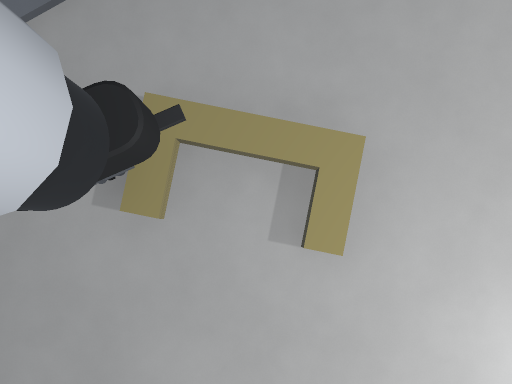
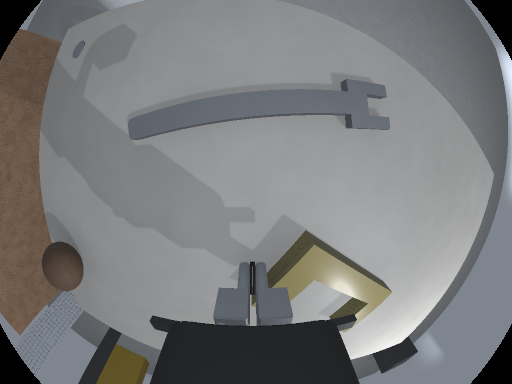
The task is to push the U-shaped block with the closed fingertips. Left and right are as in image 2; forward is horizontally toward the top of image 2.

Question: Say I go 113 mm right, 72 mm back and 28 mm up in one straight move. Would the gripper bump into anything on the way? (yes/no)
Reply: yes
